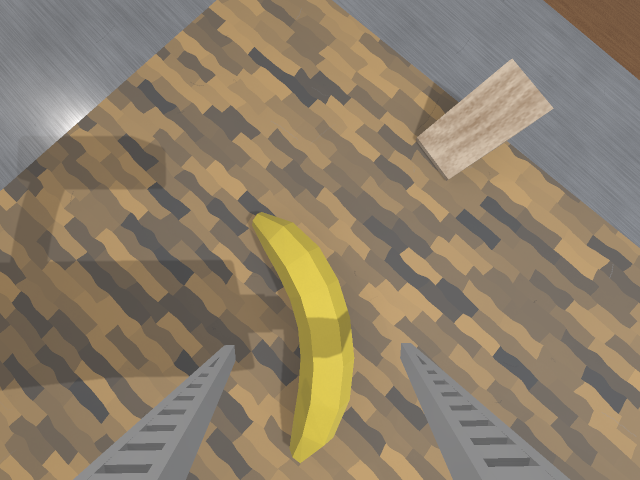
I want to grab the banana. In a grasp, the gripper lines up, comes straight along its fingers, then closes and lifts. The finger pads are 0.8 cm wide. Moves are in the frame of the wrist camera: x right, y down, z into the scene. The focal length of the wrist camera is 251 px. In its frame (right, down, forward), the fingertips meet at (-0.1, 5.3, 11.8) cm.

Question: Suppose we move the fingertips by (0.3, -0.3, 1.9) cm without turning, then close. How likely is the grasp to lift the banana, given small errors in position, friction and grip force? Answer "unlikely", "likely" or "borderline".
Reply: borderline

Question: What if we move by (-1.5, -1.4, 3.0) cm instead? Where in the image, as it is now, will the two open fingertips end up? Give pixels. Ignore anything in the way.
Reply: (226, 306) and (358, 304)

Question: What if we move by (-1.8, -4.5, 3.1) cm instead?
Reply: (221, 253) and (353, 252)
